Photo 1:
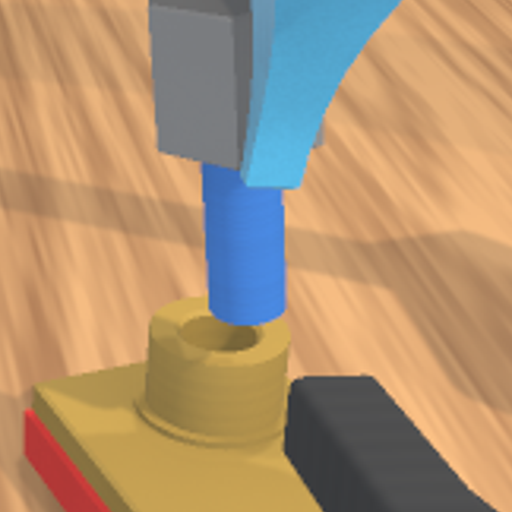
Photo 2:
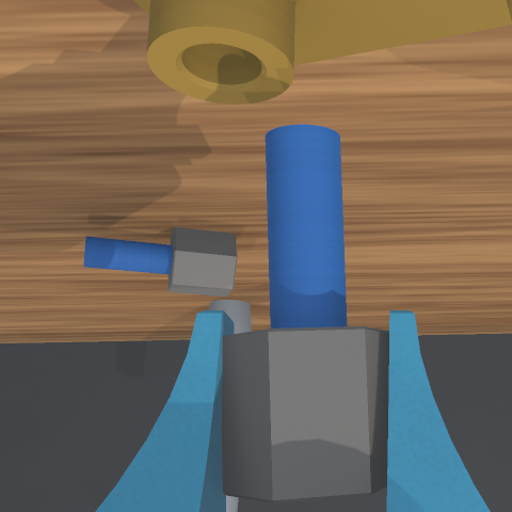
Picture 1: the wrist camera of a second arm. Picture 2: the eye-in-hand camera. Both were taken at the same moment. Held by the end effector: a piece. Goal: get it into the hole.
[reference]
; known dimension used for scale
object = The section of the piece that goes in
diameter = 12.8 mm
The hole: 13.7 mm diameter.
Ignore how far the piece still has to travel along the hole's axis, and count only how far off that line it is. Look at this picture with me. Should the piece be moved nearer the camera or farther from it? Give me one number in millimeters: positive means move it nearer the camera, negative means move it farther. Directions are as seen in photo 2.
-3.7 mm

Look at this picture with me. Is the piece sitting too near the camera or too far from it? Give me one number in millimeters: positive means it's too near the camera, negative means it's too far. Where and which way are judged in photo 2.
+3.7 mm

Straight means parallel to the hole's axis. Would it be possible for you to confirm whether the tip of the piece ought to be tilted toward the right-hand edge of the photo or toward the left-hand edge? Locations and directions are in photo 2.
It ought to be tilted toward the right-hand edge.

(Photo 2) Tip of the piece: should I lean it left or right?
Right.

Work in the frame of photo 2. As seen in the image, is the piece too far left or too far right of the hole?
Too far right

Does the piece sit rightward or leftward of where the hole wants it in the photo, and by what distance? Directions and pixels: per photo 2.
Rightward, 14.1 mm

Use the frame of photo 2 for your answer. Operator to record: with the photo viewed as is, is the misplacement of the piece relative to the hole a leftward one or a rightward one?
Rightward

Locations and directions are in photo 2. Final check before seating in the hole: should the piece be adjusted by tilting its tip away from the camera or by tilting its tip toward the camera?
It should be adjusted by tilting its tip 7° away from the camera.

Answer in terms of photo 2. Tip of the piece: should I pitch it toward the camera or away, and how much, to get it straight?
Away, 7°
